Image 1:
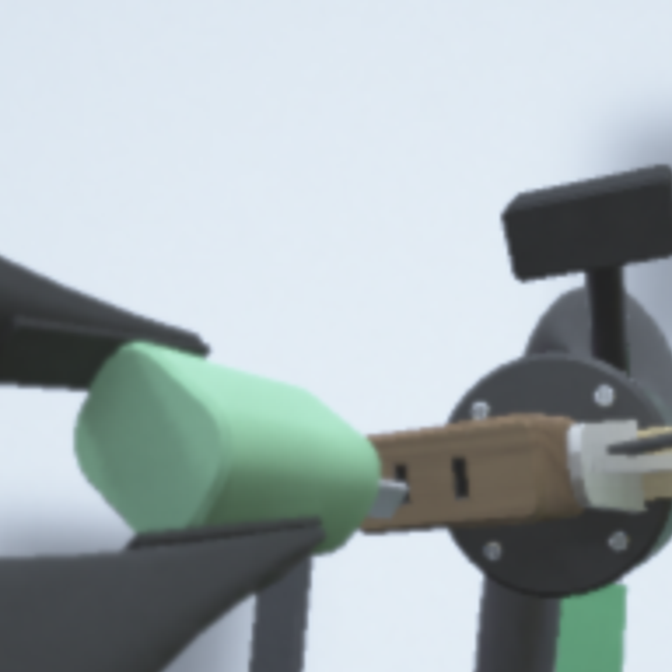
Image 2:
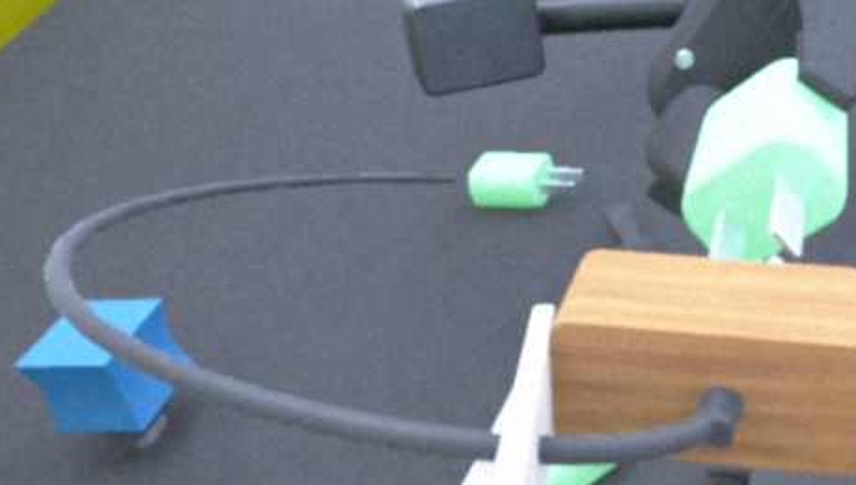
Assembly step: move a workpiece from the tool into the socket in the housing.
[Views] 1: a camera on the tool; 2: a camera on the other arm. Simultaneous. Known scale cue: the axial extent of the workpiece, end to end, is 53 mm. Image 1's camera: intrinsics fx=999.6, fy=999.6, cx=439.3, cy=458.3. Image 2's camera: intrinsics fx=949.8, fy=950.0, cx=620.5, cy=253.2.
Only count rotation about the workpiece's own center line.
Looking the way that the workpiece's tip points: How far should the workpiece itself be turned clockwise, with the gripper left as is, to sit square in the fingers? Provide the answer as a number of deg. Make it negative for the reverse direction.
18
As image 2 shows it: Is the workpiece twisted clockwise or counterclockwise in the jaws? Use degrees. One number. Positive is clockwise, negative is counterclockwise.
18
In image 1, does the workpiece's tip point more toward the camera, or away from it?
away
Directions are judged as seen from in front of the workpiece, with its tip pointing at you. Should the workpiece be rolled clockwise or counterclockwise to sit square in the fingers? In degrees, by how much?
counterclockwise, 18 degrees
